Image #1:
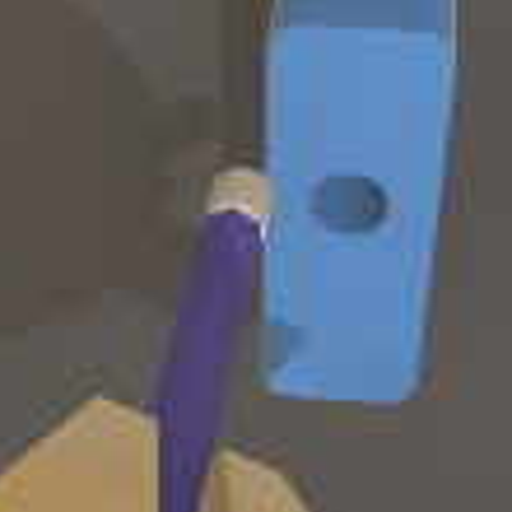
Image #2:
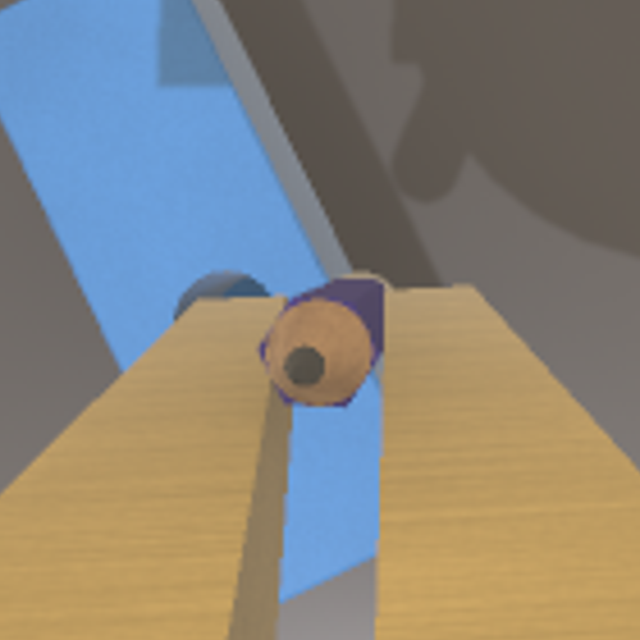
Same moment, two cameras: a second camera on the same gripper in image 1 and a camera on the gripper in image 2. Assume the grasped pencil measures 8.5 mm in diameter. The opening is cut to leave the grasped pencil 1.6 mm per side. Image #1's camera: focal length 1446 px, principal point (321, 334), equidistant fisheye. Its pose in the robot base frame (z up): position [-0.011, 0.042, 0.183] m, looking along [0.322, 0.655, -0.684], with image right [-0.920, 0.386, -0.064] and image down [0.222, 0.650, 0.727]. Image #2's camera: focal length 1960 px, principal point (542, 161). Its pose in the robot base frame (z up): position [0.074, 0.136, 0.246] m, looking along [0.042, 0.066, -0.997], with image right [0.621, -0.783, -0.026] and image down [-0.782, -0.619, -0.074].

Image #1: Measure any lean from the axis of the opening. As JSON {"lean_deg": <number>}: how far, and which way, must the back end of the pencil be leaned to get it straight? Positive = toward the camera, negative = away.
{"lean_deg": -4}

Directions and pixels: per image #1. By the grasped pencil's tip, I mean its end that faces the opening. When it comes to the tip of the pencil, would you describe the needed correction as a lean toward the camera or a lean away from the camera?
Toward
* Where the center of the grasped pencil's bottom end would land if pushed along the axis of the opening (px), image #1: (247, 167)
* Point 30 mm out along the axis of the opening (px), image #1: (337, 359)
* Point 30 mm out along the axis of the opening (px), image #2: (167, 326)
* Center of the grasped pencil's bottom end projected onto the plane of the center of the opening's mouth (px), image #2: (366, 310)

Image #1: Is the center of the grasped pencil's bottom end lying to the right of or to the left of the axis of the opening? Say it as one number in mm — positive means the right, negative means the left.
-14.9

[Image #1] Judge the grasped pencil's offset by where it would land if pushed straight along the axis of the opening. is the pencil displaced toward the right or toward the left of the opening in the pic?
toward the left
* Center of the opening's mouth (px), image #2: (226, 323)
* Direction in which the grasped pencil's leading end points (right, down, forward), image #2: [-0.05, 0.04, 1.00]
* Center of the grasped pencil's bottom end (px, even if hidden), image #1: (244, 188)

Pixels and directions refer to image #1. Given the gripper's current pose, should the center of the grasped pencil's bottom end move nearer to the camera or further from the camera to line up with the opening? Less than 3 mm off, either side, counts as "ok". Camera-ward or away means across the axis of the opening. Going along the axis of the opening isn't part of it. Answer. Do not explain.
Further

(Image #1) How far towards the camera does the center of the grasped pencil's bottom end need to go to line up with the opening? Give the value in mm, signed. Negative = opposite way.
-4.9
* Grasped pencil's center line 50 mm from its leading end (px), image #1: (175, 453)
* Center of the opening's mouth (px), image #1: (349, 204)
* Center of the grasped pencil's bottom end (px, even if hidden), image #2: (361, 310)
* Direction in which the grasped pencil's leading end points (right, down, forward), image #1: [0.12, -0.67, 0.73]
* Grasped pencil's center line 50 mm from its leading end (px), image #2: (339, 333)

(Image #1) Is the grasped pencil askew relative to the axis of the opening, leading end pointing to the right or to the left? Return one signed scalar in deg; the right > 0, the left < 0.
+3
